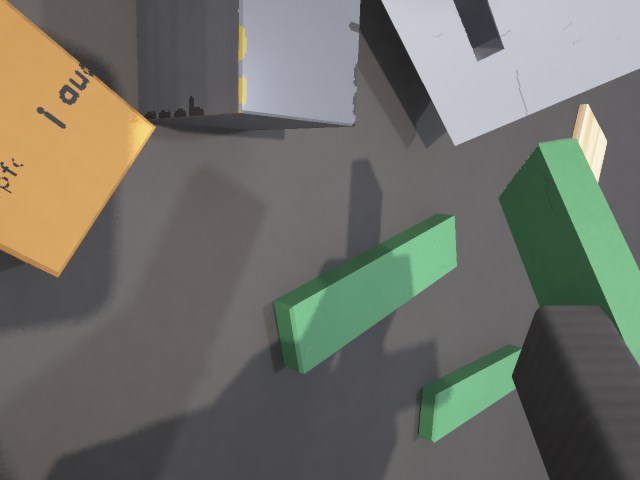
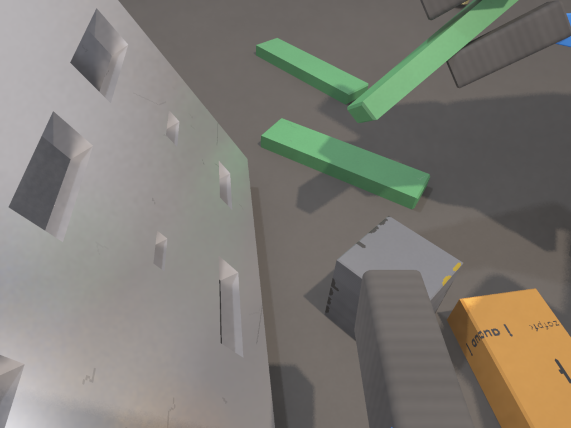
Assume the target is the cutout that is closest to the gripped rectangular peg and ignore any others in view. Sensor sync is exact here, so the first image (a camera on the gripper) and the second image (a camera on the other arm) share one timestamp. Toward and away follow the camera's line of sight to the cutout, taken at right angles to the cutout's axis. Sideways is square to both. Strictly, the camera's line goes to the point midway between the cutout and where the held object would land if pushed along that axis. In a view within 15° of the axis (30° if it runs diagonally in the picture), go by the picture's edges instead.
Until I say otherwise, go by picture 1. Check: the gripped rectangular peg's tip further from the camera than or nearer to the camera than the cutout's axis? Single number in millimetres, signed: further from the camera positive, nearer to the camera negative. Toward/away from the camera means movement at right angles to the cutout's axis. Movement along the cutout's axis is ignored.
1.2

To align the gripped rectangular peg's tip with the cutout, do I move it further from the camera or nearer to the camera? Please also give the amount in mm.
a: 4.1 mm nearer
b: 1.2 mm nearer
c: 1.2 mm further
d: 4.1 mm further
b

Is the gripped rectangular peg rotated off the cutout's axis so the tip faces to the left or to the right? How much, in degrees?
0.8° left

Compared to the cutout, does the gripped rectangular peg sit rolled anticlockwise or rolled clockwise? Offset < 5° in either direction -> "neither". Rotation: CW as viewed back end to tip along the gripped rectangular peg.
clockwise

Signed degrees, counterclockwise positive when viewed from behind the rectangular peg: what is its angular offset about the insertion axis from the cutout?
-31.1

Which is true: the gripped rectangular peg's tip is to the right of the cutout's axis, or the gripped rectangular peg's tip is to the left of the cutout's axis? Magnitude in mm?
0.8 mm left

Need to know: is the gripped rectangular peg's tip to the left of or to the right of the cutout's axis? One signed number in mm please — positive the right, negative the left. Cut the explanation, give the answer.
-0.8

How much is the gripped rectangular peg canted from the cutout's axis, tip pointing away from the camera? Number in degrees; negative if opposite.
-20.1

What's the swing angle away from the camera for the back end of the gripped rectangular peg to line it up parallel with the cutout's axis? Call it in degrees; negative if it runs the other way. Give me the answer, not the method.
-20.1

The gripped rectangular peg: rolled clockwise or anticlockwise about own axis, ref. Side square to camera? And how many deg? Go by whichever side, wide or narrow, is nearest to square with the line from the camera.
32.6° clockwise
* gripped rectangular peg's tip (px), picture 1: [532, 167]
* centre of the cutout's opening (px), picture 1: [479, 24]
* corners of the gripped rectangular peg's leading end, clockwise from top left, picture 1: [539, 142], [568, 138], [526, 188], [501, 192]
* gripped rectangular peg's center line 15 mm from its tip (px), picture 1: [567, 250]
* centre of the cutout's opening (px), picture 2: [225, 184]
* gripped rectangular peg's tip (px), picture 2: [359, 114]
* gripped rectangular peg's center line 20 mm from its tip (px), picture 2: [414, 68]
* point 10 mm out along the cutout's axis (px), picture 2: [253, 170]
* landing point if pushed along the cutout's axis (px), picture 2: [226, 183]
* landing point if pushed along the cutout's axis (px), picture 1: [477, 31]

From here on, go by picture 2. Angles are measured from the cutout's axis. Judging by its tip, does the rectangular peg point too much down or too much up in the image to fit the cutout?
down

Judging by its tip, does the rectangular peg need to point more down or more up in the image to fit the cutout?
up
